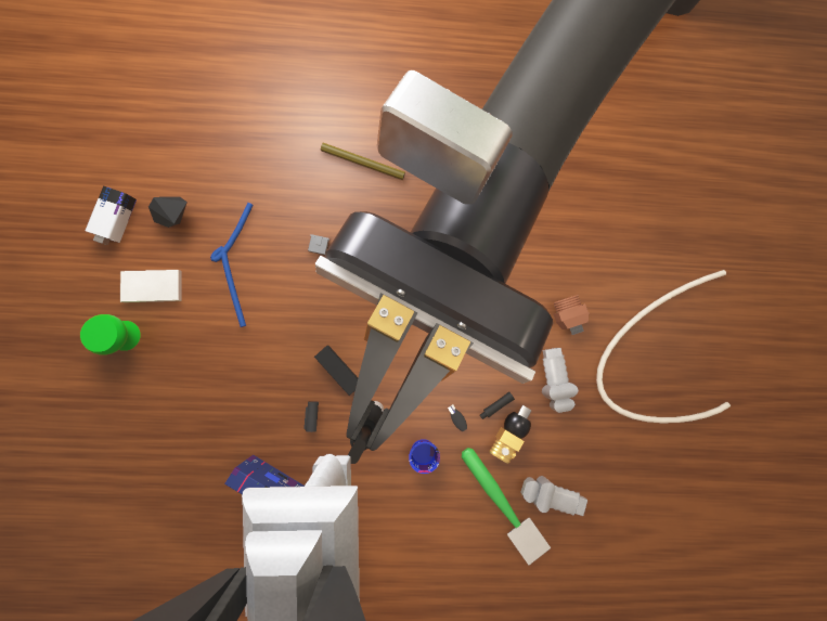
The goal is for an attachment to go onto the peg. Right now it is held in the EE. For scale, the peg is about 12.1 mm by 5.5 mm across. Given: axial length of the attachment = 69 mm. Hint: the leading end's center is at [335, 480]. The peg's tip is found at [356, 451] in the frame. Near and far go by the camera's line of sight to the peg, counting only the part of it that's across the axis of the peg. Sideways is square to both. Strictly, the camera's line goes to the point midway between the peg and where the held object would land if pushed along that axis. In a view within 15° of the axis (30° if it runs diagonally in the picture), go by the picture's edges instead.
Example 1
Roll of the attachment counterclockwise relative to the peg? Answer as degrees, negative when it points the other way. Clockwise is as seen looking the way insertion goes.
29.1
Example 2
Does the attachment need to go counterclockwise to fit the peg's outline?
No
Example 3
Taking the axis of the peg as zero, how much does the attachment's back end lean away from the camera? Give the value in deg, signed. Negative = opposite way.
0.0
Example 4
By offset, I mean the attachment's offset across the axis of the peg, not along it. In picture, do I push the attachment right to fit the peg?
Yes
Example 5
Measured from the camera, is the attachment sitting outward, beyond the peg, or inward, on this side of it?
Inward
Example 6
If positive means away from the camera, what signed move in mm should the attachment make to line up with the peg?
+4.4 mm
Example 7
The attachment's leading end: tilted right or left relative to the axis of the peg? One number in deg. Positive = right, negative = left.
0.0
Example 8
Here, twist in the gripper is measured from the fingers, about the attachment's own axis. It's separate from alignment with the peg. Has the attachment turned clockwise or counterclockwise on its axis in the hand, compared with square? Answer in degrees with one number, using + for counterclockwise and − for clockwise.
0.0
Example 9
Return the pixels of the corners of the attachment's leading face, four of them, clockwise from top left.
[318, 456], [350, 455], [351, 505], [319, 506]
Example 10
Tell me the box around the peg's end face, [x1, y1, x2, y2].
[346, 439, 365, 463]
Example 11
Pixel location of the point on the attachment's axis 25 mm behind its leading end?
[319, 512]
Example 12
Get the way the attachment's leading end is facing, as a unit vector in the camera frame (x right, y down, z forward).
[-0.01, -0.03, 1.00]
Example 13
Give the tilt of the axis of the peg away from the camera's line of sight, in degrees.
19.2
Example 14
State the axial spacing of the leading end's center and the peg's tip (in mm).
48.6
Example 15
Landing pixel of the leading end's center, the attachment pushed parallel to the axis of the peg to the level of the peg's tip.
[354, 440]
